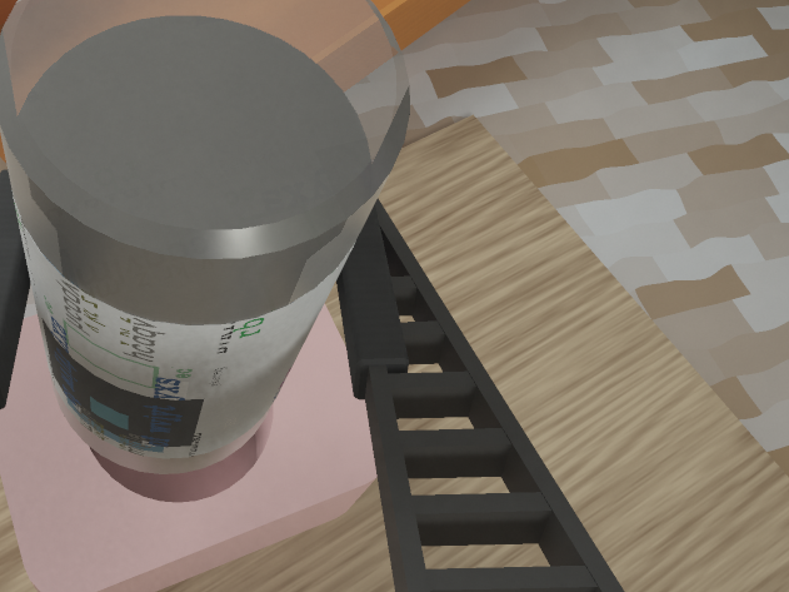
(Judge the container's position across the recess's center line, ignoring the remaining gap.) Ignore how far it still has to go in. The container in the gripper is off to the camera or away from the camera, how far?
To the camera, 5.6 mm.
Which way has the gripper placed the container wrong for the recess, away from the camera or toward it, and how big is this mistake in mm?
Toward the camera, 5.6 mm.
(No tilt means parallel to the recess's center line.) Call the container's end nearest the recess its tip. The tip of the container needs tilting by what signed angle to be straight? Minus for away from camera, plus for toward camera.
+2°
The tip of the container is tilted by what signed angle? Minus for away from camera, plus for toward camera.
-2°
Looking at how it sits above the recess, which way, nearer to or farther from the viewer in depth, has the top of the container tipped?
Toward the viewer
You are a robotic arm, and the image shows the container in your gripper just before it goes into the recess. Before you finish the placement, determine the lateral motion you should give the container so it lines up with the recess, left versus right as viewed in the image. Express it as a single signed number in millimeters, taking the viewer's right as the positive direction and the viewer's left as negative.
+3.4 mm
